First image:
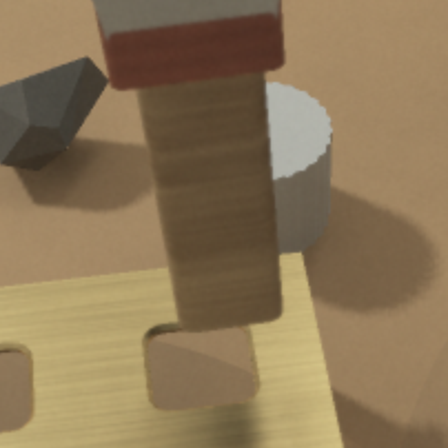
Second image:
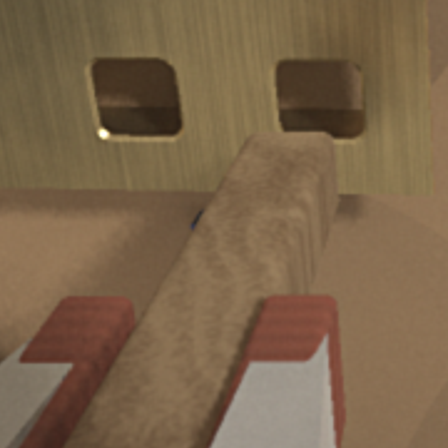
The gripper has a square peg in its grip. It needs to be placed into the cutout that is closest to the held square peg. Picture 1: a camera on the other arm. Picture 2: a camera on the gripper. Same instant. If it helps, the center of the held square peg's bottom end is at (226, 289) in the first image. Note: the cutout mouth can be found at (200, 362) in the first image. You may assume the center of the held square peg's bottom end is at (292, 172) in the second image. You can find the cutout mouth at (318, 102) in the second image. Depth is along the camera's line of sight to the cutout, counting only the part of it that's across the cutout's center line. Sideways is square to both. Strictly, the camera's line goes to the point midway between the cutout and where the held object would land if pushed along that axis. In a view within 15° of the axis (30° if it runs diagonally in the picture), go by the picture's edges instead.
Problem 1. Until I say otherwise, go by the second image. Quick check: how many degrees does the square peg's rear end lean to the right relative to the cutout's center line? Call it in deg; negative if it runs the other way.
+1
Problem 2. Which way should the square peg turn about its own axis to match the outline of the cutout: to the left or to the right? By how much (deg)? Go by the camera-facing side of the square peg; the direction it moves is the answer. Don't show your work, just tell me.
0 degrees
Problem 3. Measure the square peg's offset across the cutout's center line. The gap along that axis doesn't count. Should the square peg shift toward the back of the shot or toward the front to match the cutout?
Toward the front
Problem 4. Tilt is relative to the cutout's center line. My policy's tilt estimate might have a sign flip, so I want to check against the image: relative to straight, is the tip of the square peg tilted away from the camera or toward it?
The tip is tilted away from the camera.
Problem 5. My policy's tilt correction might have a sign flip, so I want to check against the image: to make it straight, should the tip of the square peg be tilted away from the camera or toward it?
The tip should be tilted toward the camera.
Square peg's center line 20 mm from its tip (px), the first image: (213, 185)
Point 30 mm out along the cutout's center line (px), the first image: (185, 229)
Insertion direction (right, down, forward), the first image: [0.00, 0.56, 0.83]
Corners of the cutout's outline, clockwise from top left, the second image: (271, 62), (358, 63), (363, 141), (279, 140)
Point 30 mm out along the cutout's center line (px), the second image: (274, 185)
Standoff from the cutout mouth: 17 mm
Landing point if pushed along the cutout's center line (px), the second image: (316, 126)
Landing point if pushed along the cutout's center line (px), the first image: (232, 362)
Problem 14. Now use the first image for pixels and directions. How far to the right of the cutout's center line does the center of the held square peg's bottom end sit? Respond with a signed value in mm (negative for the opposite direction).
+5
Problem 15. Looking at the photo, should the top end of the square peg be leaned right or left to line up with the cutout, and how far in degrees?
Right, 2°
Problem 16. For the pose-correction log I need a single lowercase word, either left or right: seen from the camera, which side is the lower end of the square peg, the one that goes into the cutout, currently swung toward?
right
